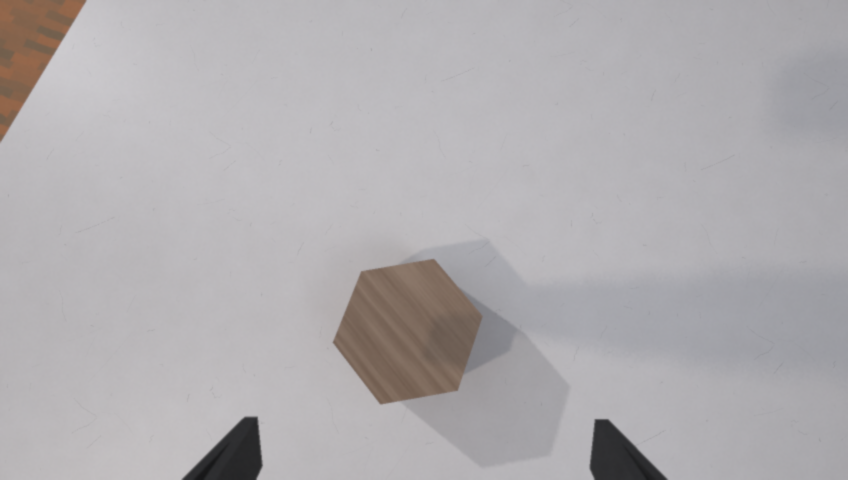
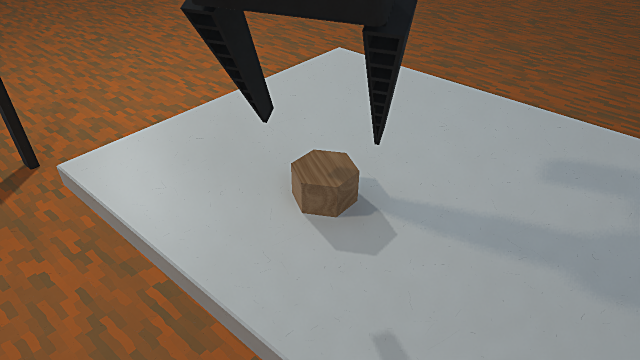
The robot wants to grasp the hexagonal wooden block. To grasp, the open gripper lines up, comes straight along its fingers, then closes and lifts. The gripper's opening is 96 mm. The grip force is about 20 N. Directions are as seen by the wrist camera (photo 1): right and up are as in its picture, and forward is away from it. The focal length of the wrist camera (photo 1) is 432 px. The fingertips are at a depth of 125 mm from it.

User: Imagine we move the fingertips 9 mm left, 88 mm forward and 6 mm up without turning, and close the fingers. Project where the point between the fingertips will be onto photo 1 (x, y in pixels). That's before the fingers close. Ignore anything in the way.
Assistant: (406, 346)

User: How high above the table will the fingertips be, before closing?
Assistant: 18 mm

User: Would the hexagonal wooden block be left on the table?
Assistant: No.
